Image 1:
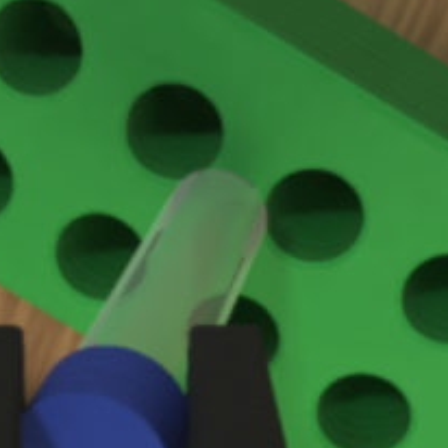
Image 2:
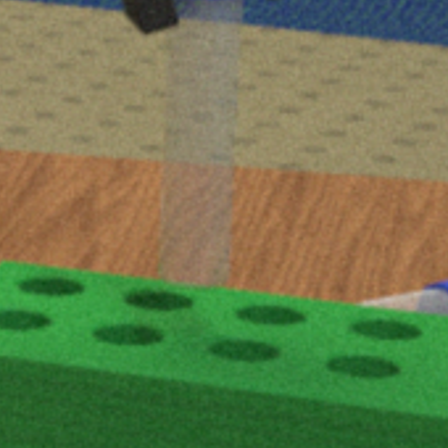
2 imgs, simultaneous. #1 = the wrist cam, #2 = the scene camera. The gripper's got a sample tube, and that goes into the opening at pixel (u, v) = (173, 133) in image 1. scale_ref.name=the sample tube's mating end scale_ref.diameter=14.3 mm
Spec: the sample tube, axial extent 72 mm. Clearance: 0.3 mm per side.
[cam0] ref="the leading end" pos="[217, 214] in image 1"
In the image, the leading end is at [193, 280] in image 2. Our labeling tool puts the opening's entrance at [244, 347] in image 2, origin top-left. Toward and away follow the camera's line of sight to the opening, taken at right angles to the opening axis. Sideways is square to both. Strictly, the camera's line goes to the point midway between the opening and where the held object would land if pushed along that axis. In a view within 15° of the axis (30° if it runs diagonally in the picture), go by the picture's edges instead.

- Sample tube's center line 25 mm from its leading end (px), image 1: [181, 284]
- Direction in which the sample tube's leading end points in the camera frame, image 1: [0.26, -0.49, 0.83]
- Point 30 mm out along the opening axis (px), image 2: [250, 206]
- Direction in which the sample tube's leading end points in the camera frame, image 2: [0.00, 0.97, 0.24]
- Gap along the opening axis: 1.2 cm
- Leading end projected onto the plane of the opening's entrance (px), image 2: [190, 337]
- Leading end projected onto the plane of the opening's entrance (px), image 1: [233, 184]

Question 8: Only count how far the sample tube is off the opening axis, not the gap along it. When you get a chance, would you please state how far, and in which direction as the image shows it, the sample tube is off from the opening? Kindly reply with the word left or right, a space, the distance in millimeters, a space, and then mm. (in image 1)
right 12 mm

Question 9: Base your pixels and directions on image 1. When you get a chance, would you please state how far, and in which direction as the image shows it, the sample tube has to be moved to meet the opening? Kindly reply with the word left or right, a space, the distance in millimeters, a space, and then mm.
left 12 mm

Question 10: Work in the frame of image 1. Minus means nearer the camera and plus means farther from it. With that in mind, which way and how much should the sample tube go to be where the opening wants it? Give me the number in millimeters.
-2 mm
